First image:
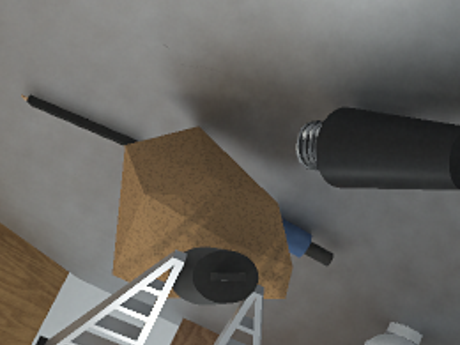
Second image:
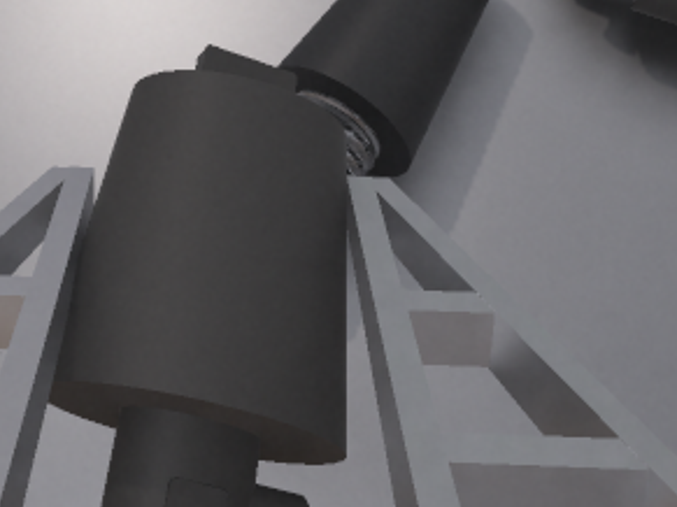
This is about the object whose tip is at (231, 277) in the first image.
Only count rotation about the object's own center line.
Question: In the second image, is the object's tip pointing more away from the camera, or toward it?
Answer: Away

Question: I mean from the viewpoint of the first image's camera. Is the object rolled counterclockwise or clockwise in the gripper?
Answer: Counterclockwise

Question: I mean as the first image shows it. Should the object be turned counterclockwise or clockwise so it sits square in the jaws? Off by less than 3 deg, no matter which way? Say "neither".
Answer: Clockwise

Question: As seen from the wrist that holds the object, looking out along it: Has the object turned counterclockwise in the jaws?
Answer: No
